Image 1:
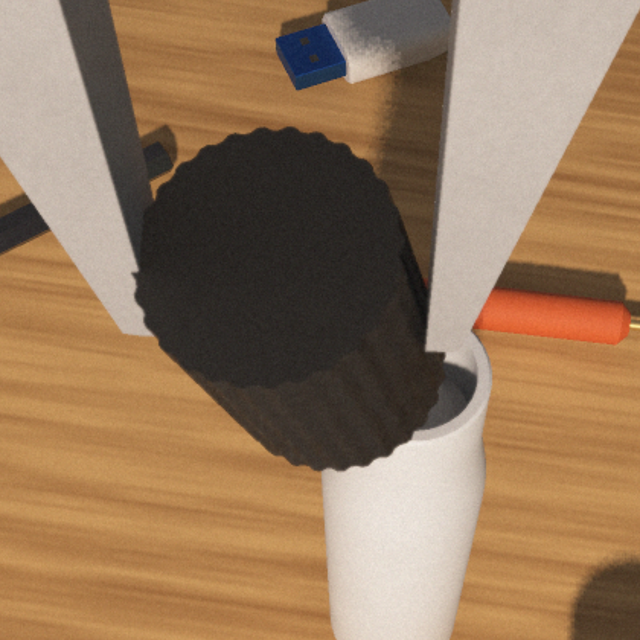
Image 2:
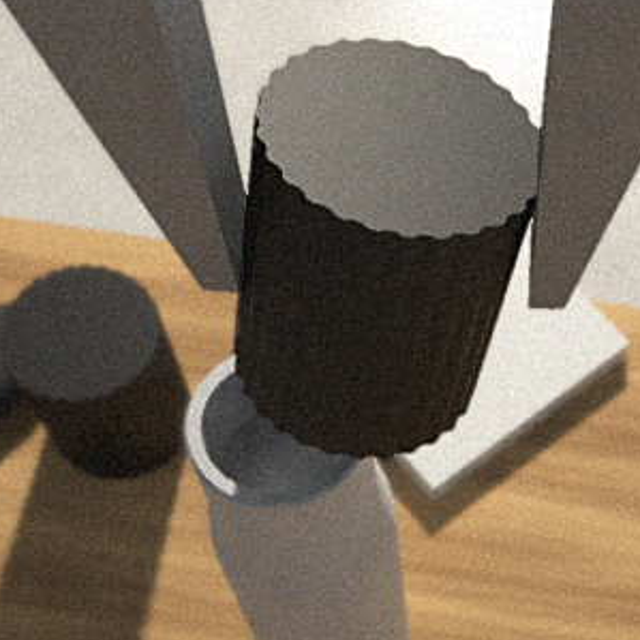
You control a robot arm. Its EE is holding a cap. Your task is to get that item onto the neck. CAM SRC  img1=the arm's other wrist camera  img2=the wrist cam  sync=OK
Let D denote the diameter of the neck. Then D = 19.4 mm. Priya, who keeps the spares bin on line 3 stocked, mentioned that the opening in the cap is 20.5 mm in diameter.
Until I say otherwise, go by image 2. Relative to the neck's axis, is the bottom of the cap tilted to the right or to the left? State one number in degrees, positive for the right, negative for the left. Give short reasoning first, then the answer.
Bottom at [356, 361]
20 mm back along its center line: [386, 218]
If it were straight, that would be at [341, 250]
The difference has a component of 51.9 px to the right
At about 11.25 px/mm, that's 51.9 / 11.25 = 4.6 mm
Its upper end leans asin(4.6 / 20) = 13° that way, so its bottom points to the left
Answer: -13
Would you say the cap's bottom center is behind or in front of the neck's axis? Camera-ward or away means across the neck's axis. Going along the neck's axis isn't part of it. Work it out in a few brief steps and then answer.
Image 2: bottom at [356, 361], neck at [276, 423]
Image 1: bottom at [336, 364], neck at [411, 372]
Let g be the gap along the axis, d the offset away from image 2's camera, and s the offset to the right in image 2
s ≈ 9.3 mm
In image 2 it looks 4.0 mm out along the axis: 0.46 g + 0.88 d - 0.06 s = 4.0
In image 1 it looks 0.1 mm out along the axis: 0.51 g - 0.82 d - 0.26 s = 0.1
Solving: g = 7.2 mm, d = 1.4 mm
Answer: Behind
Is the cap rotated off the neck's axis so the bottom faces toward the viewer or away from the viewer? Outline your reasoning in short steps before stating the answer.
Bottom at [356, 361]
20 mm back along its center line: [386, 218]
If it were straight, that would be at [341, 250]
The difference has a component of 29.3 px away from the viewer
At about 9.48 px/mm, that's 29.3 / 9.48 = 3.1 mm
Its upper end leans asin(3.1 / 20) = 9° that way, so its bottom points toward the viewer
Answer: Toward
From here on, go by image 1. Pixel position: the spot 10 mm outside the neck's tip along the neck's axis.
[415, 326]
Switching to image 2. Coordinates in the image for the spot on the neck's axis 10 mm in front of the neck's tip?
[264, 378]
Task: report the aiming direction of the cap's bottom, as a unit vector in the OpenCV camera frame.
[-0.25, 0.56, 0.79]
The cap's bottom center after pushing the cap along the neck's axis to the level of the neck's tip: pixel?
[361, 395]
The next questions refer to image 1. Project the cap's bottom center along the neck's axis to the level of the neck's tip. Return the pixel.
[337, 396]
